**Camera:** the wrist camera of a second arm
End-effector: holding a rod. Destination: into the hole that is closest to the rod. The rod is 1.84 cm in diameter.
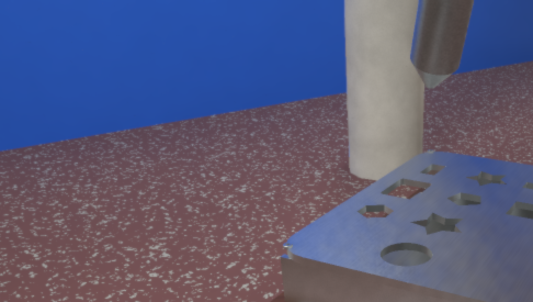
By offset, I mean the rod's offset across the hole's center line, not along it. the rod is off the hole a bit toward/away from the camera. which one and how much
toward, 8.3 mm
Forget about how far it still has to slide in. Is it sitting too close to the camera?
Yes
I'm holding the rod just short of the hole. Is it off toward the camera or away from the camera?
It's off toward the camera.
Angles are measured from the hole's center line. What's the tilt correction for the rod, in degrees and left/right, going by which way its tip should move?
8° right
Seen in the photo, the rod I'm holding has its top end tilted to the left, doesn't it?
No
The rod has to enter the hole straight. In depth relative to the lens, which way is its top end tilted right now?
Toward the lens
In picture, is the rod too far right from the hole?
Yes
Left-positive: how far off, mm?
-8.7 mm
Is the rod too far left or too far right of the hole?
right
